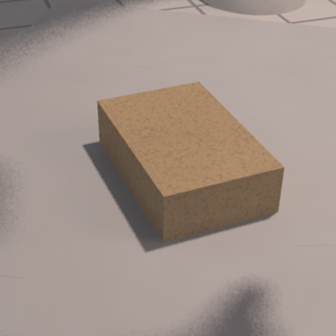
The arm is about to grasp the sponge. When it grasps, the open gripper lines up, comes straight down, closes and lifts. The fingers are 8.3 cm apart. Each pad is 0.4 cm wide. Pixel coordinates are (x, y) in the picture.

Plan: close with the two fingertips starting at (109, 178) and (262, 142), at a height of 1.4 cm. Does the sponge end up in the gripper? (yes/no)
yes
